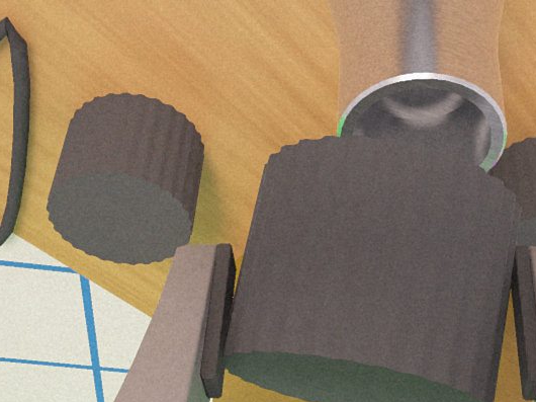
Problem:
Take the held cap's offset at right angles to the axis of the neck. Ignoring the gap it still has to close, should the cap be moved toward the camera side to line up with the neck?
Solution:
No
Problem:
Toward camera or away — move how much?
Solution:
3 mm away from the camera.
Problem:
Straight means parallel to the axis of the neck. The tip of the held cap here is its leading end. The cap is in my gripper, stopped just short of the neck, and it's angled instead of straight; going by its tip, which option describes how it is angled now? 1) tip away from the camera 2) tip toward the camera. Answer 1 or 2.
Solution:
2
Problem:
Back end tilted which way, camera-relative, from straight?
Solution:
Away from the camera.
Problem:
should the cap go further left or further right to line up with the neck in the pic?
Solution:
further right
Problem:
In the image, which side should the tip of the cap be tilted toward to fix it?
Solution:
Left
